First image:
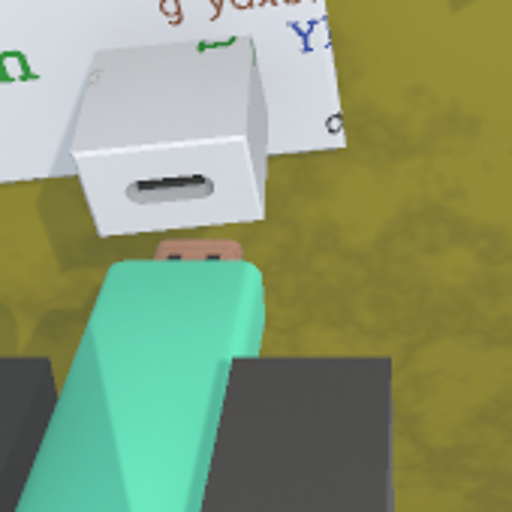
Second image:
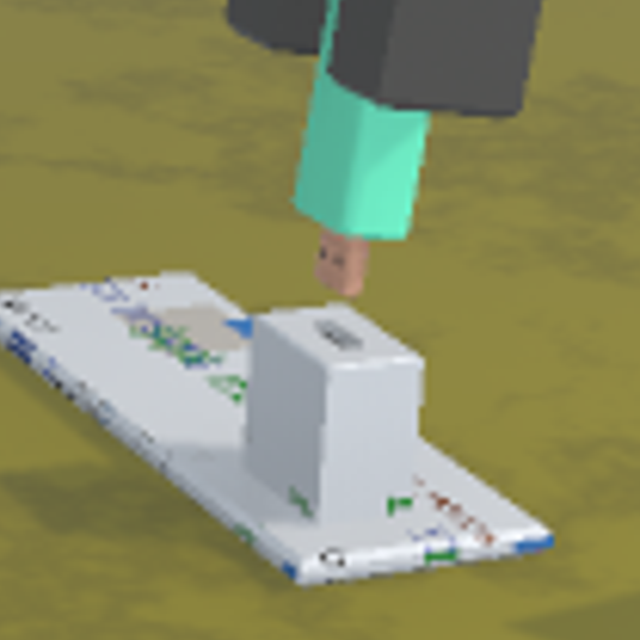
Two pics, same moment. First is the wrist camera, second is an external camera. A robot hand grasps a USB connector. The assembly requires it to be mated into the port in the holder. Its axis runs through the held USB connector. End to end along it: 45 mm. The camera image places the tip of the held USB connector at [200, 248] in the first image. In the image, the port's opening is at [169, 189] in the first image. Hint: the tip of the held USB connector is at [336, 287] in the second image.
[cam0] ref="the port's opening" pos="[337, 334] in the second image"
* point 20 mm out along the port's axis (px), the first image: [149, 340]
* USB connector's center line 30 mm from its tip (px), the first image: [136, 479]
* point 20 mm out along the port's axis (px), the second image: [350, 156]
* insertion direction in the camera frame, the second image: [-0.03, 0.95, 0.32]
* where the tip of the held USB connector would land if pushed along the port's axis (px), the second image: [332, 346]
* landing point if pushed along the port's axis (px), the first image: [205, 203]
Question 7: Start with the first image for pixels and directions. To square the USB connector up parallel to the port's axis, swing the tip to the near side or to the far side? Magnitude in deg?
near side, 8 degrees
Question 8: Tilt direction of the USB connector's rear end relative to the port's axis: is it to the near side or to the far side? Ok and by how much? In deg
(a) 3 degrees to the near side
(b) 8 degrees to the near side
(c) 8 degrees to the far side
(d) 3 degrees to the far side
b
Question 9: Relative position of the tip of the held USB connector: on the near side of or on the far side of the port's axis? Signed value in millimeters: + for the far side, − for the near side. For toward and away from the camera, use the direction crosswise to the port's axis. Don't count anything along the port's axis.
1.3
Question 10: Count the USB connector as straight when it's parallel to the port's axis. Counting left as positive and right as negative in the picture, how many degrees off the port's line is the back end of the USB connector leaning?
6°
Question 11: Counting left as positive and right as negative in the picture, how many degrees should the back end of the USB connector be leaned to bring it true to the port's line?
-6°
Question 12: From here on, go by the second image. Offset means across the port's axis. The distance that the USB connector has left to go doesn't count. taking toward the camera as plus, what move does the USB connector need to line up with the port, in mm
-3.9 mm
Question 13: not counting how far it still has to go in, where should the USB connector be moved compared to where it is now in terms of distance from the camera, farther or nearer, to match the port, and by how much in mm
farther, 3.9 mm
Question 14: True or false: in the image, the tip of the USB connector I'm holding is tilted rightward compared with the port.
False
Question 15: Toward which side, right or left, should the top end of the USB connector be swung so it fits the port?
left
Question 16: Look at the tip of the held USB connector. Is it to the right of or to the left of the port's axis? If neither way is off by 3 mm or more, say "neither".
neither
